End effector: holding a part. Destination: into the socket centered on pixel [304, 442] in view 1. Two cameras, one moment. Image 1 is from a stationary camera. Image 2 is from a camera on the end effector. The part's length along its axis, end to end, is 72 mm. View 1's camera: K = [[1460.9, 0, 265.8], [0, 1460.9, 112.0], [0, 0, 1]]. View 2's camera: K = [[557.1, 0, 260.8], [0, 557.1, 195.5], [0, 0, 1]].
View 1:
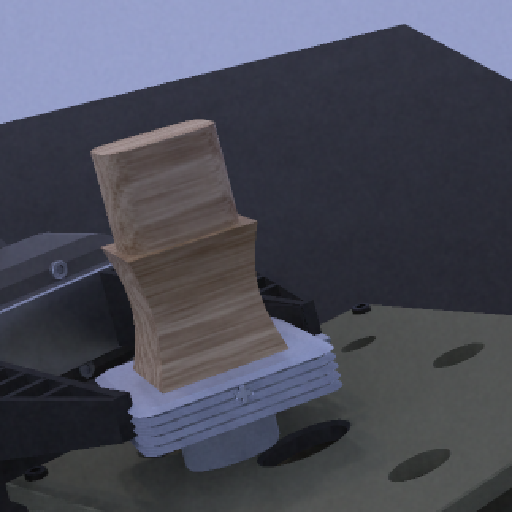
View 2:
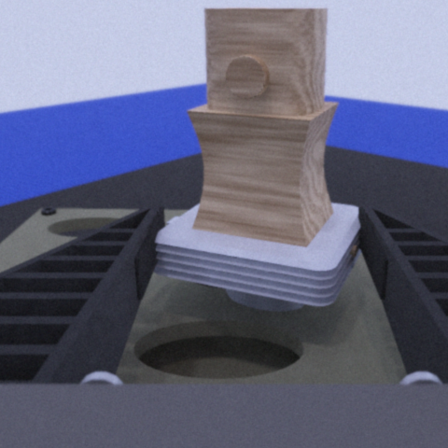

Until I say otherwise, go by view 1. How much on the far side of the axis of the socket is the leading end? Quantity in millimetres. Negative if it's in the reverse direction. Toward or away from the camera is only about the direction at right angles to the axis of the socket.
4

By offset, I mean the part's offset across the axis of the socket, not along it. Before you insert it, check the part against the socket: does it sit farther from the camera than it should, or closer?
Farther

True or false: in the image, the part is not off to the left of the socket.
False

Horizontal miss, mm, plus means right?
-15 mm

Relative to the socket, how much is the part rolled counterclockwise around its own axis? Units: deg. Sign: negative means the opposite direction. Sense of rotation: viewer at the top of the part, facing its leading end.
-20

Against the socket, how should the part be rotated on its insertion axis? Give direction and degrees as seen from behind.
Anticlockwise 20°

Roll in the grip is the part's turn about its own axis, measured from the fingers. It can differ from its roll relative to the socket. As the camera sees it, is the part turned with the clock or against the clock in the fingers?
with
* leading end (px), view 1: [234, 453]
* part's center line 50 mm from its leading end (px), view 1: [177, 236]
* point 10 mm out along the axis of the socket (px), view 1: [293, 399]
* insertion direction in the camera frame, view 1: [0.24, 0.96, 0.13]
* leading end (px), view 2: [265, 297]
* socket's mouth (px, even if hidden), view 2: [231, 275]
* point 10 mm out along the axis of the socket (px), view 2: [231, 243]
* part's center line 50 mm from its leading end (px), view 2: [265, 108]
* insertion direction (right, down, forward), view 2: [0.00, 0.95, 0.33]
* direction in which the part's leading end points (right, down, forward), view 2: [0.00, 0.95, 0.33]
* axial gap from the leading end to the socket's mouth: 0 mm
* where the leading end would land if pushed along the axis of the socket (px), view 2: [265, 298]
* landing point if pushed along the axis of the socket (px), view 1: [234, 453]
